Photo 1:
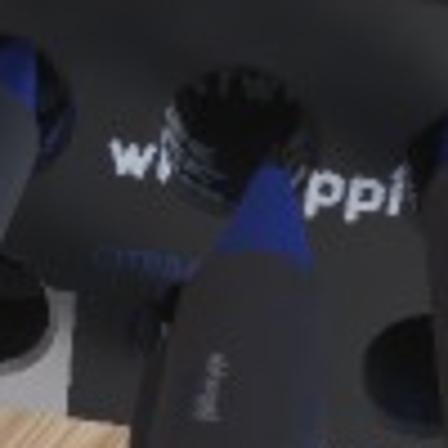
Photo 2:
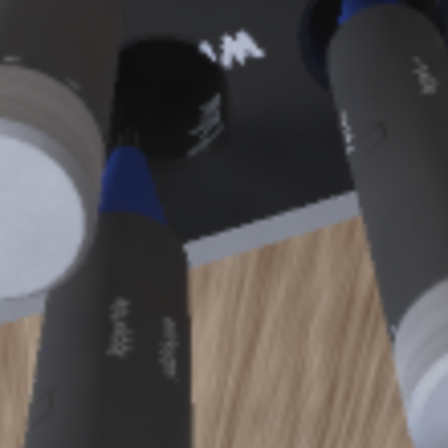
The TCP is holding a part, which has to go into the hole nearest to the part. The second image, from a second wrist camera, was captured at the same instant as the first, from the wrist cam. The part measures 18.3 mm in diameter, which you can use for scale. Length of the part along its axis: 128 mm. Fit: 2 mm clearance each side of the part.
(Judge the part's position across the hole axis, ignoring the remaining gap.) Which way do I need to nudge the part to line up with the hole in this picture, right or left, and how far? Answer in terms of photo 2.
Right, 5.0 mm
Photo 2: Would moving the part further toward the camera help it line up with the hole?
Yes
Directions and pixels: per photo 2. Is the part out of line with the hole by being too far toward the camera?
No
